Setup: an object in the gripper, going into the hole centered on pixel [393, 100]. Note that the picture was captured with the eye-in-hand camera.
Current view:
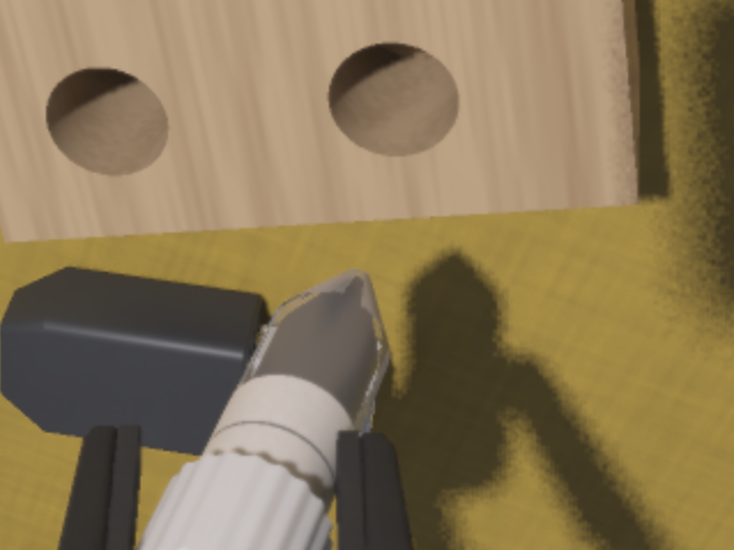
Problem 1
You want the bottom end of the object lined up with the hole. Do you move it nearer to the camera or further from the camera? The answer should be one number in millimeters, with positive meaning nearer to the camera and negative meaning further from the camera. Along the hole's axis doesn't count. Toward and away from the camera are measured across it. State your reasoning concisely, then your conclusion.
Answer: Tip at x=357, y=281, hole at x=393, y=100
Gap along the axis ≈ 15.7 mm
Pushed straight in, it lands at x=375, y=189
Its miss has a component of 90.9 px further from the camera
Scale that way ≈ 8.72 px/mm
Offset = 90.9 / 8.72 = 10.4 mm
Final answer: +10.4

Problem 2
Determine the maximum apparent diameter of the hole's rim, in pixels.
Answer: 131 px

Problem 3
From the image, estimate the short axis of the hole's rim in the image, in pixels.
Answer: 112 px

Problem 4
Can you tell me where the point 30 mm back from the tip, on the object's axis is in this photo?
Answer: x=264, y=486

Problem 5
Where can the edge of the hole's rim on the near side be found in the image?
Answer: x=404, y=44

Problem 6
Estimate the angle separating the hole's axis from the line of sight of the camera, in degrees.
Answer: 31°

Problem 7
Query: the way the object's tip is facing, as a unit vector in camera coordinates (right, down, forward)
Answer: [0.32, -0.55, 0.77]

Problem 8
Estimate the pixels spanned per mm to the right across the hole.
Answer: 10.5

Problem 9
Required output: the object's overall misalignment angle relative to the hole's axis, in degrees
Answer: 8°
